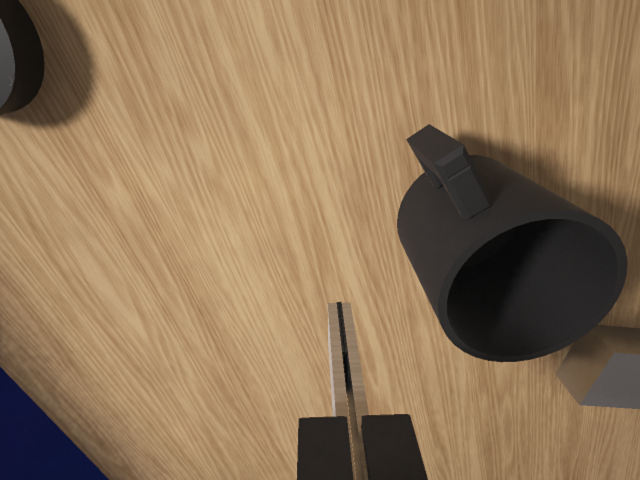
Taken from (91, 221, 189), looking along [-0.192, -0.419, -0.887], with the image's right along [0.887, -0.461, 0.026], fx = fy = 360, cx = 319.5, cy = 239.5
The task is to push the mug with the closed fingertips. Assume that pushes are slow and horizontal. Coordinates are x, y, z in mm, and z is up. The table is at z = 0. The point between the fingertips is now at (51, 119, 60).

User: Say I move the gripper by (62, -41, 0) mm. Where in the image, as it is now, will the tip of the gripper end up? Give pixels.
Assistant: (494, 331)

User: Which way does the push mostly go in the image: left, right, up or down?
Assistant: right

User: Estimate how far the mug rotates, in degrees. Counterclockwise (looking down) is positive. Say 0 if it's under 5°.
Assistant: 35

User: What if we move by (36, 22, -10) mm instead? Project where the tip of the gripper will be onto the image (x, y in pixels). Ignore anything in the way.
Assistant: (388, 241)

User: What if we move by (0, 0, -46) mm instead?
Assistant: (332, 268)
